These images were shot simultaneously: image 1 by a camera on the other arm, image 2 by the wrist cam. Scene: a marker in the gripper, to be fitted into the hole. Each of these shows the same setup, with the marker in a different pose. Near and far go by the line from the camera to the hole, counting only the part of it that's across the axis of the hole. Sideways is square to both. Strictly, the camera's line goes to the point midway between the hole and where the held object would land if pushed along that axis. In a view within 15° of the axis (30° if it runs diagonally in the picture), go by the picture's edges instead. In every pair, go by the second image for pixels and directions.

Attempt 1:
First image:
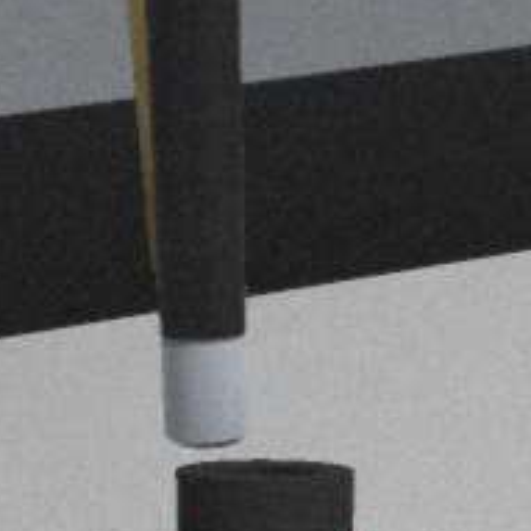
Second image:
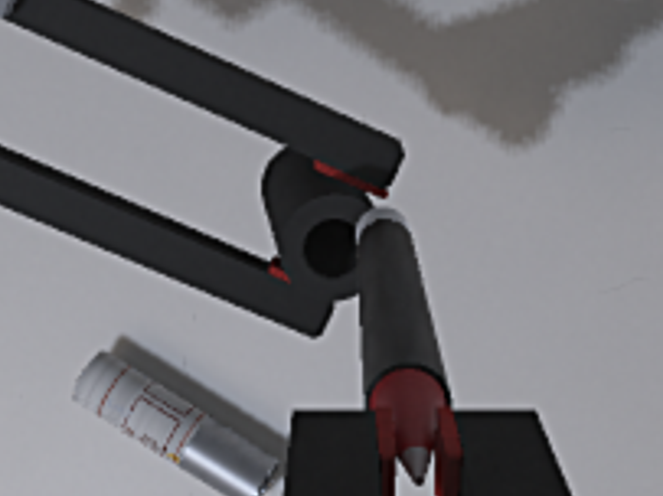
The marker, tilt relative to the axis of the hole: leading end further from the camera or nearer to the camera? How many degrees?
8 degrees further

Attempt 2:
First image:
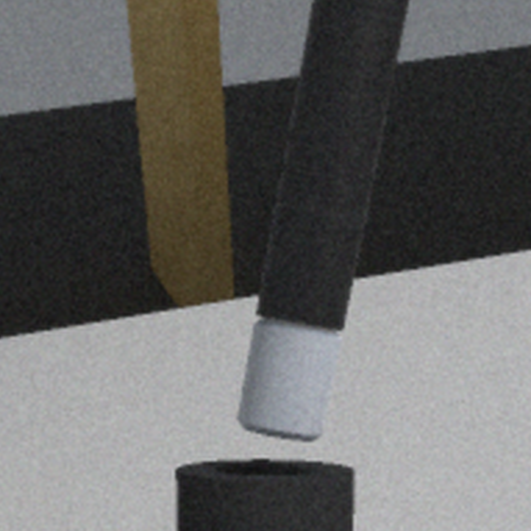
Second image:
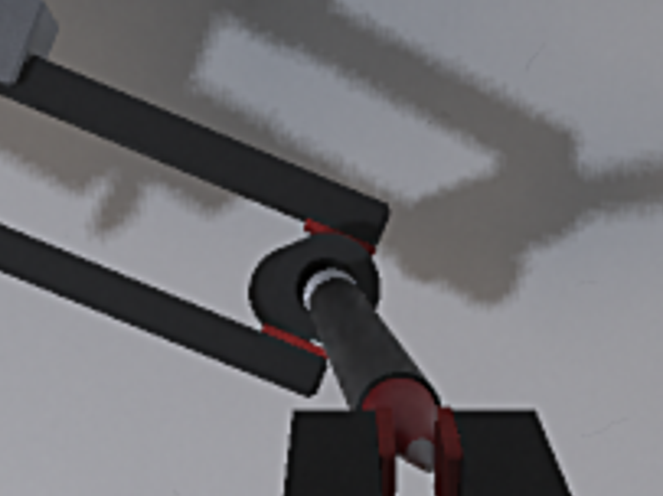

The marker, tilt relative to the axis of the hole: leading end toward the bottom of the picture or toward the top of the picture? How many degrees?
9 degrees up

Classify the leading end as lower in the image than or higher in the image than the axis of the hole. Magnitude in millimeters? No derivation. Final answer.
1.9 mm lower

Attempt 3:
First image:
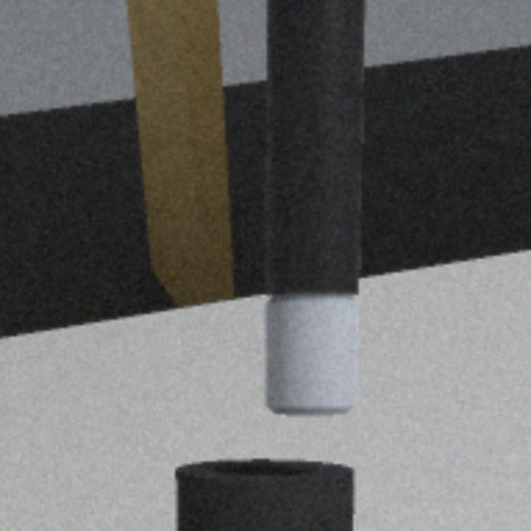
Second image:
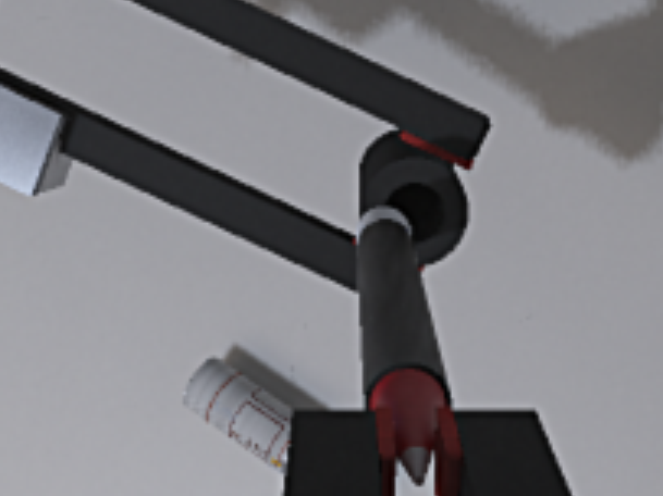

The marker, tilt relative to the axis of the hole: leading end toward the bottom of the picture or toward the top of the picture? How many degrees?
0 degrees

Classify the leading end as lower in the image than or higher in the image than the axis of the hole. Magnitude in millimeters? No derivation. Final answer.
2.8 mm lower

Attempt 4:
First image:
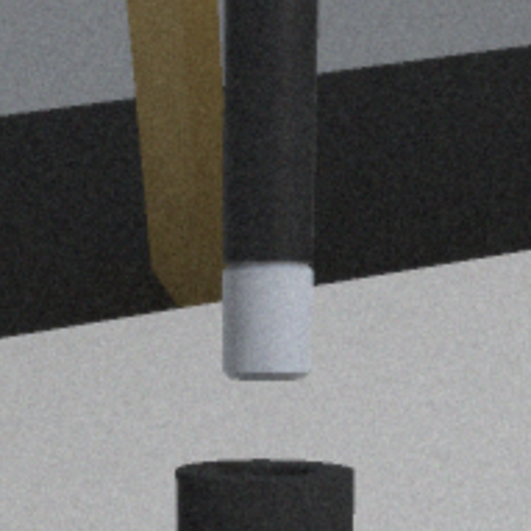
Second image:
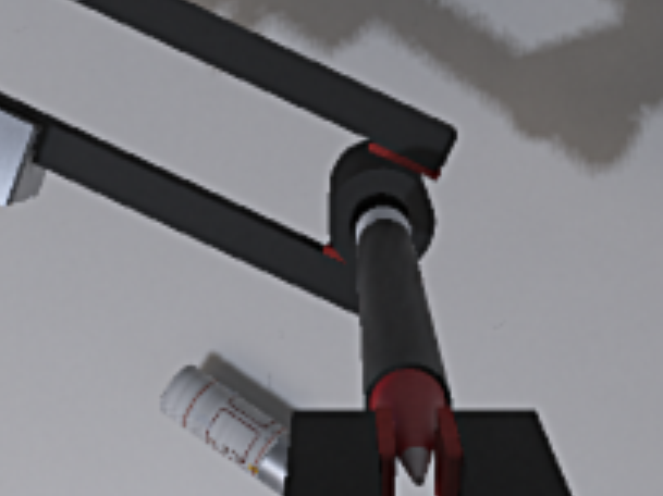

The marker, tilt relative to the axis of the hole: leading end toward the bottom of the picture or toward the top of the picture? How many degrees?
0 degrees

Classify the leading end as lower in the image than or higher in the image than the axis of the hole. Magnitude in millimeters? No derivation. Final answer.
0.0 mm
